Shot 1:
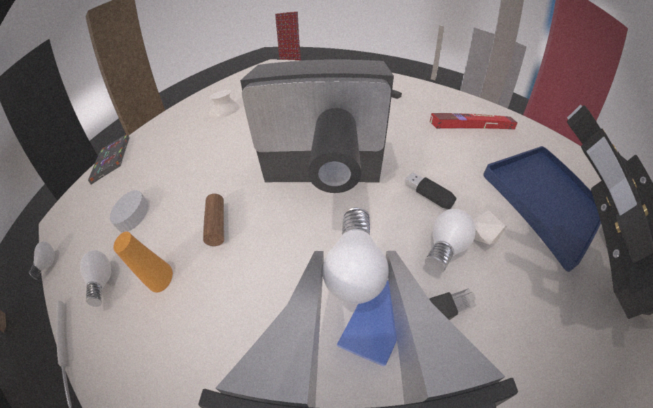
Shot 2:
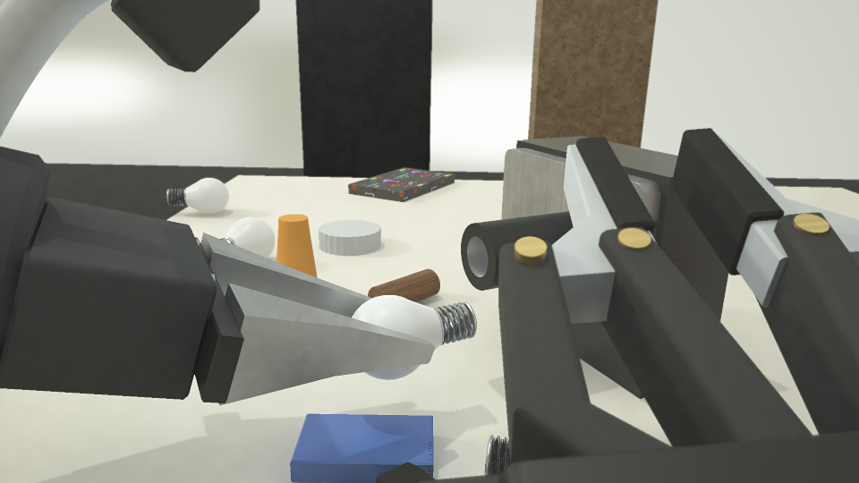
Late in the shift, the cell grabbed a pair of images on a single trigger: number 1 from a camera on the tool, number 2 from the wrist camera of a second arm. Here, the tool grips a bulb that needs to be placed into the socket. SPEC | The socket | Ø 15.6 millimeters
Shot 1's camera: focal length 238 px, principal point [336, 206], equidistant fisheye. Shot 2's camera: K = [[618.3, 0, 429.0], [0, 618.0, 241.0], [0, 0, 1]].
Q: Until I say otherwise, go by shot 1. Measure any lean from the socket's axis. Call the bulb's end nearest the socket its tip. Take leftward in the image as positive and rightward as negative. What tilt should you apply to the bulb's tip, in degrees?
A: 2°
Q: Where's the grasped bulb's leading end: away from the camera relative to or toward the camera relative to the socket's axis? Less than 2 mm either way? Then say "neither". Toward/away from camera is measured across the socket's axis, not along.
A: Away
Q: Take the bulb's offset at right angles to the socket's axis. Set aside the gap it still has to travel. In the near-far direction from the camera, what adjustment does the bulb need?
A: Move it nearer the camera.
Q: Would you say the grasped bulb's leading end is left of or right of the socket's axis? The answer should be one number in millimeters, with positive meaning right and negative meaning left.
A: 10.4
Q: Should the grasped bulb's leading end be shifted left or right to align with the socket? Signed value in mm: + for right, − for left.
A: -10.4
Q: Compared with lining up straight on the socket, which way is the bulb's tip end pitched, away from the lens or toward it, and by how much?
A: Toward the lens, 2°
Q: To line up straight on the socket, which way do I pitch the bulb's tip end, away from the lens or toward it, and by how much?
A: Away from the lens, 2°
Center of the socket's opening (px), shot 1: [334, 174]
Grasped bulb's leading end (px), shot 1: [356, 215]
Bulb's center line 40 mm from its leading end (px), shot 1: [355, 289]
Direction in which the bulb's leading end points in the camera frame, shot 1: [0.05, -0.77, 0.64]
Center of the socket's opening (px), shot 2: [477, 256]
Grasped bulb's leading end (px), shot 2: [468, 319]
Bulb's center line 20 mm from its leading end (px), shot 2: [418, 330]
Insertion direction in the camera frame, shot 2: [0.90, -0.12, 0.43]
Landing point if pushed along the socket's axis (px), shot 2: [490, 315]
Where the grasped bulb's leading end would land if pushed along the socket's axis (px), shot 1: [355, 202]
